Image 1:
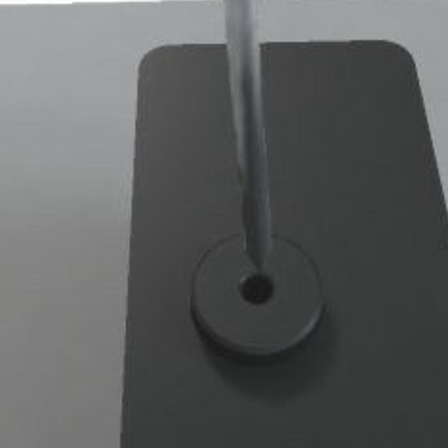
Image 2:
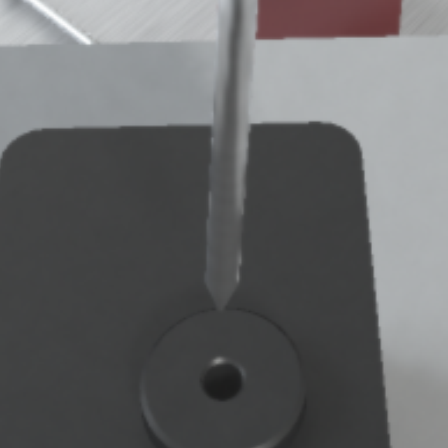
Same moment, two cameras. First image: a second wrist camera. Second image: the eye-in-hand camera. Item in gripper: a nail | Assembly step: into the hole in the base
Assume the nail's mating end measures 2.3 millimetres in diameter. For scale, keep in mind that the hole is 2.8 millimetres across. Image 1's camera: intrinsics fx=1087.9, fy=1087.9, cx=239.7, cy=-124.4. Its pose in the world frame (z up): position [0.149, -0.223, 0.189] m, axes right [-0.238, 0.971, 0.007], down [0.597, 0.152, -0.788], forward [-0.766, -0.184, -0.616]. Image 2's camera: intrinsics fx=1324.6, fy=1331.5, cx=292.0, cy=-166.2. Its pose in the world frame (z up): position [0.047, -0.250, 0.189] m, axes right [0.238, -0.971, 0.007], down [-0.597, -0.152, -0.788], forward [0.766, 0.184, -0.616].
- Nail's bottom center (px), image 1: [259, 270]
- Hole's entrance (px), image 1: [257, 287]
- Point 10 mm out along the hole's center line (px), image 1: [258, 222]
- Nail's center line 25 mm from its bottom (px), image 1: [245, 74]
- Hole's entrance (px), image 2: [223, 379]
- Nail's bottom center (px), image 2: [220, 309]
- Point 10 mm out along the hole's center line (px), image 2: [219, 299]
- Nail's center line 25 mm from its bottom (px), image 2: [234, 66]
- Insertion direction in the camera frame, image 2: [-0.01, 0.79, 0.62]
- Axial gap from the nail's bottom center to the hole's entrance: 5.9 mm
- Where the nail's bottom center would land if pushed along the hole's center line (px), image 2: [222, 354]
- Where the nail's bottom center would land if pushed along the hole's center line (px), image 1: [258, 307]

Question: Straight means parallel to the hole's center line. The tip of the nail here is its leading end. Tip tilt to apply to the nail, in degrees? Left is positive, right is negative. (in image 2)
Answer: -3°

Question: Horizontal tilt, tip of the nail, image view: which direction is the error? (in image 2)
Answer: Left

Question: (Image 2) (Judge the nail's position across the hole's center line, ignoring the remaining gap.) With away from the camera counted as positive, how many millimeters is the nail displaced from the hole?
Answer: 1.9 mm

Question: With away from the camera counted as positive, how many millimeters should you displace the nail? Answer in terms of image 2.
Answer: -1.9 mm
